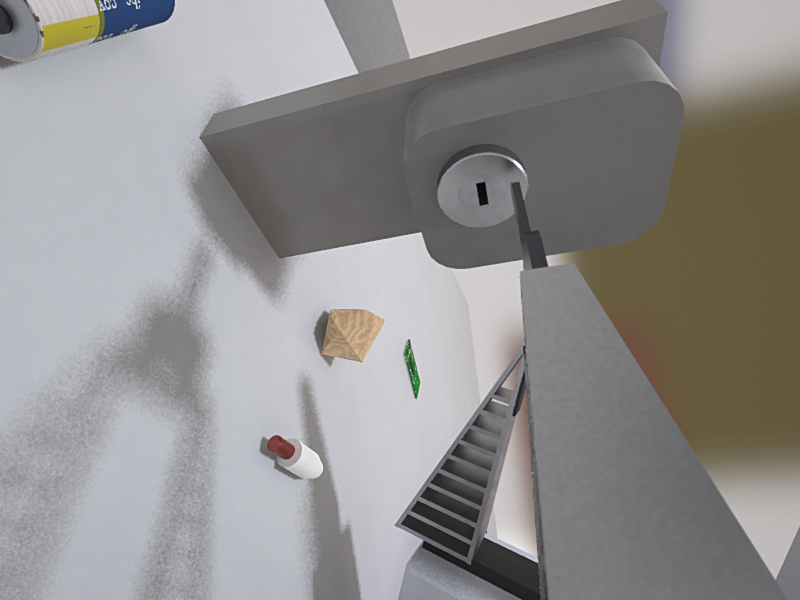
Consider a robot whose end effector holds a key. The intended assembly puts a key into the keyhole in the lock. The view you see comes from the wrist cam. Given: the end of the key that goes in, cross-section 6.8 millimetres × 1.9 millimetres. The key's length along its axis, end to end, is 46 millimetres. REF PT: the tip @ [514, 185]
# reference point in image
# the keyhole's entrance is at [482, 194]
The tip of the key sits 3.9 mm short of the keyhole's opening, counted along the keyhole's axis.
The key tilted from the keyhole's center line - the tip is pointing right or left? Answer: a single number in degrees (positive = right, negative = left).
0
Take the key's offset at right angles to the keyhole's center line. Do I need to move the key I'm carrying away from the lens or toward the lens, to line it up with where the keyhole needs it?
I need to move it away from the lens.
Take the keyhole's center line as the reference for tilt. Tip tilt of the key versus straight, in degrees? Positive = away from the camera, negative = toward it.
-6°
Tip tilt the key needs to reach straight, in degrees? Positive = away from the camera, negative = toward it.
+6°
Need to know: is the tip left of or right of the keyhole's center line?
Right
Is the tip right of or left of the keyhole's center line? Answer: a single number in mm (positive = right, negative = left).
8
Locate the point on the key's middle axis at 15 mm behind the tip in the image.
[523, 229]
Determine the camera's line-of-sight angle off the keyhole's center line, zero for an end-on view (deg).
37
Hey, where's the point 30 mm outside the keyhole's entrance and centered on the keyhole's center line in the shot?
[493, 276]
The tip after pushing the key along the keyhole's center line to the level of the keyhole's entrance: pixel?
[512, 176]
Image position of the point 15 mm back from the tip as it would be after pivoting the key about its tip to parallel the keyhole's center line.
[522, 224]
